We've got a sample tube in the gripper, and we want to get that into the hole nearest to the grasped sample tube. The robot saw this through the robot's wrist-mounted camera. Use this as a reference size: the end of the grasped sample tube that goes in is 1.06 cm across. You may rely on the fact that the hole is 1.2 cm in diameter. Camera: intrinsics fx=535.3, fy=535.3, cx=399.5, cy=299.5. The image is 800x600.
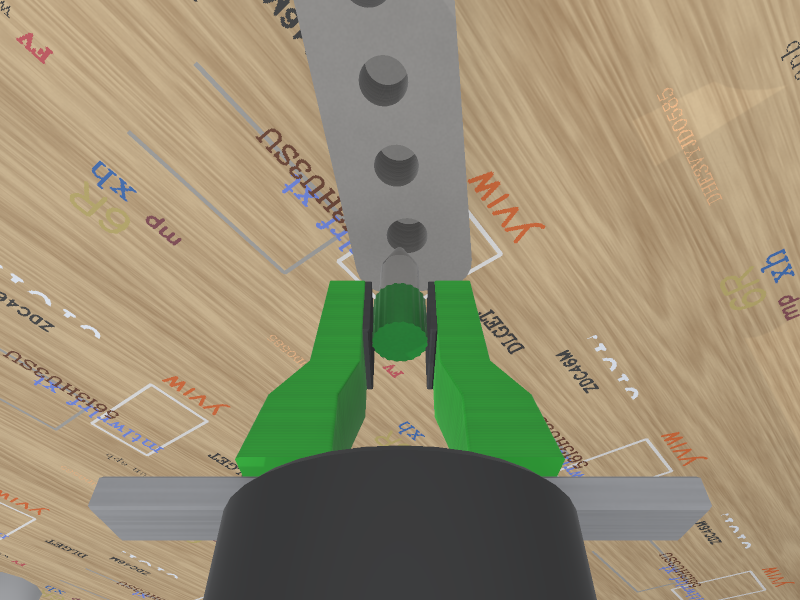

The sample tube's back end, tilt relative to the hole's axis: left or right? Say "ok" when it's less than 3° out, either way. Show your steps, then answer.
Leading end at [399, 250]
30 mm back along its center line: [399, 320]
If it were straight, that would be at [394, 319]
The difference has a component of 5.3 px right
At about 4.06 px/mm, that's 5.3 / 4.06 = 1.3 mm
Its back end leans asin(1.3 / 30) = 2° that way, so its leading end points left
Final answer: ok
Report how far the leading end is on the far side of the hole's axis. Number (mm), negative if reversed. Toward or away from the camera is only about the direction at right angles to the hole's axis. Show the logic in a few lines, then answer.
Leading end at [399, 250], hole at [407, 236]
Gap along the axis ≈ 4.3 mm
Pushed straight in, it lands at [400, 242]
Its miss has a component of 7.0 px away from the camera
Scale that way ≈ 2.87 px/mm
Offset = 7.0 / 2.87 = 2.4 mm
Final answer: 2.4
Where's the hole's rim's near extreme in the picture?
[408, 218]
